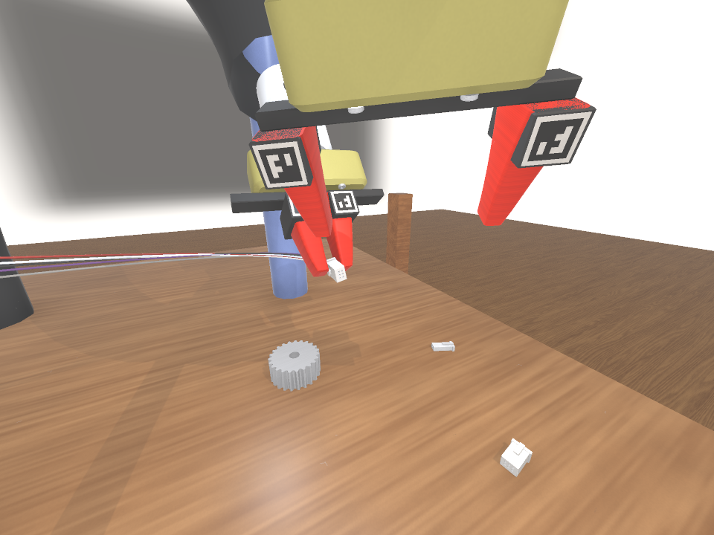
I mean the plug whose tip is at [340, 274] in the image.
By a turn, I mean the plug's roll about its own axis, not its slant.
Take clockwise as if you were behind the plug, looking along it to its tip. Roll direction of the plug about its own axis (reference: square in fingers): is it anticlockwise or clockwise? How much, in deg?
11° clockwise
